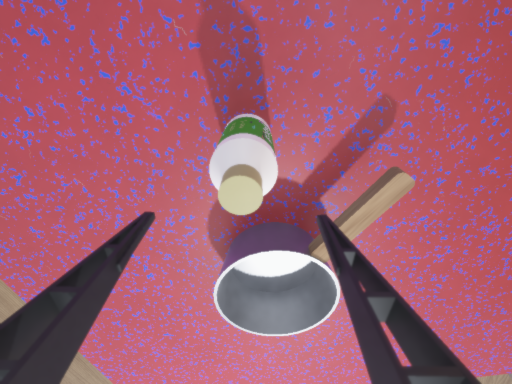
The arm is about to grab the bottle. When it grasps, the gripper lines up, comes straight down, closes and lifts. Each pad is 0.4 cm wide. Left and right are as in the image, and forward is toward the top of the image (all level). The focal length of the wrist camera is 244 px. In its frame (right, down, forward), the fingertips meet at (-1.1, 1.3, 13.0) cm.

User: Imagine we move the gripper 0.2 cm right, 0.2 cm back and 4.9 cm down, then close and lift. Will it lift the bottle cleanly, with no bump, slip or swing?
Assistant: Yes.
